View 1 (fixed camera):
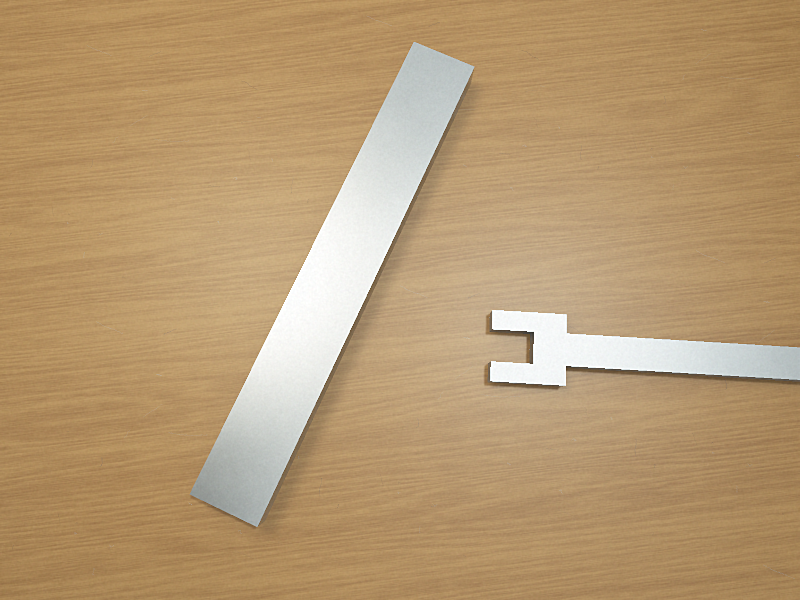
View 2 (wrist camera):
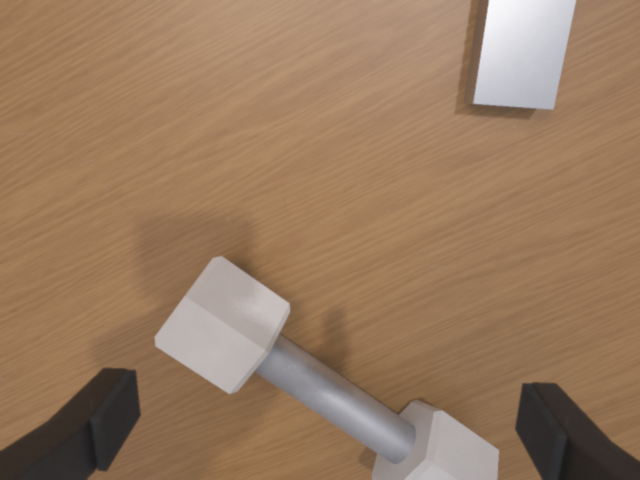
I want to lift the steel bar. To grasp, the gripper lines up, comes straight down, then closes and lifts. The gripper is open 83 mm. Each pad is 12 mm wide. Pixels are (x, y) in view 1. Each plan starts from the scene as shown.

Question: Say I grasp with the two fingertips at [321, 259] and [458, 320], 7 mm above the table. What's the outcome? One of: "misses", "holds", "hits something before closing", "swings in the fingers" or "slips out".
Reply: hits something before closing

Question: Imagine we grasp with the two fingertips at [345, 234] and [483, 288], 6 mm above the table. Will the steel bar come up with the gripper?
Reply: No.
